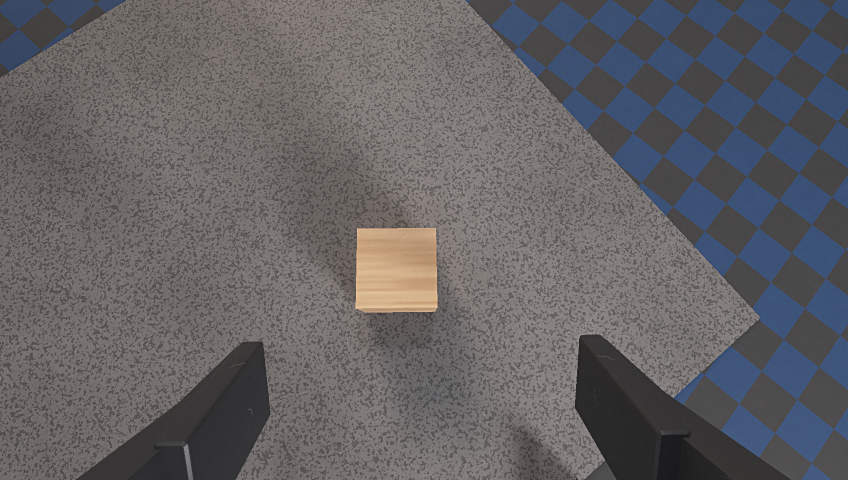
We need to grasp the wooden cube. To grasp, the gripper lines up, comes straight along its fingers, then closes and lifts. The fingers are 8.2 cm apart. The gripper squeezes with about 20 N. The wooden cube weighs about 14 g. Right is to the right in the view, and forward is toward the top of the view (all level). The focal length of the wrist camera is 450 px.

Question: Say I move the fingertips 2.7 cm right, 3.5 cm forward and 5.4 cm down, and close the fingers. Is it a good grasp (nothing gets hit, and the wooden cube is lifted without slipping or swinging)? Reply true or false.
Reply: false
